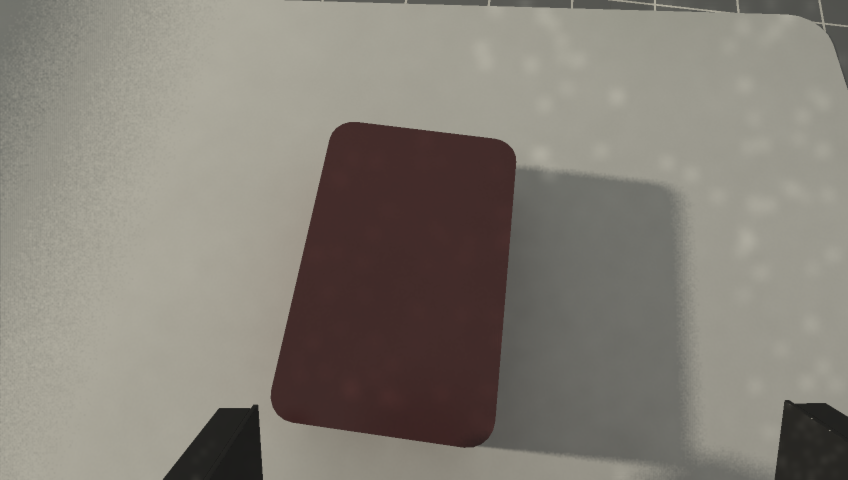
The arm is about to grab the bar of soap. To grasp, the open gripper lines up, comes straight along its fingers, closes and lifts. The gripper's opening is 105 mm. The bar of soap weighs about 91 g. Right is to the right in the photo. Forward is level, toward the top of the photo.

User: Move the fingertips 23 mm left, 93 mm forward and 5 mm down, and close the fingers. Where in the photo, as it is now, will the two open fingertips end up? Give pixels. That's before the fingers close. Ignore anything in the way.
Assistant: (222, 88) and (602, 88)

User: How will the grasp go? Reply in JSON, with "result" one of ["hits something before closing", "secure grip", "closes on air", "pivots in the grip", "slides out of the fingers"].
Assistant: {"result": "closes on air"}
